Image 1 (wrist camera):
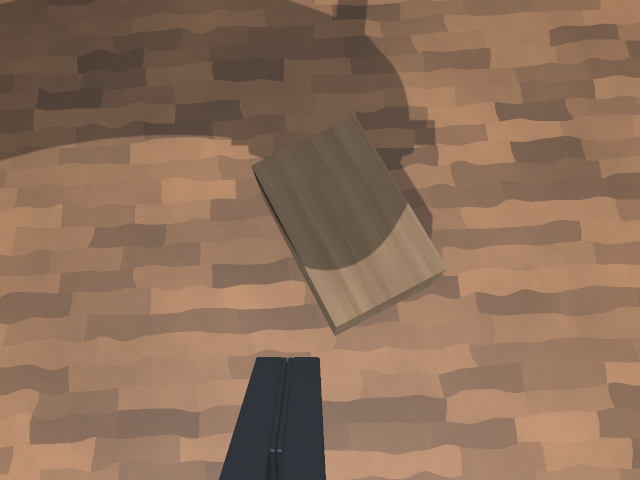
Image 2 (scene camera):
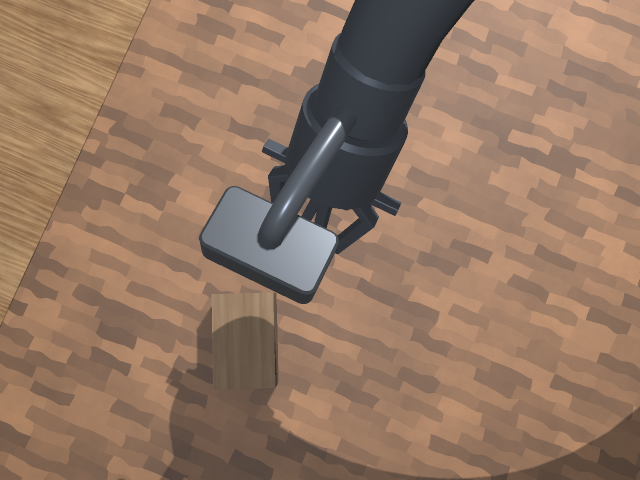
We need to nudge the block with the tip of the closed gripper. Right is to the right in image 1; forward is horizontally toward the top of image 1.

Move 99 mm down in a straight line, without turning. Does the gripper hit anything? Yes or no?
No
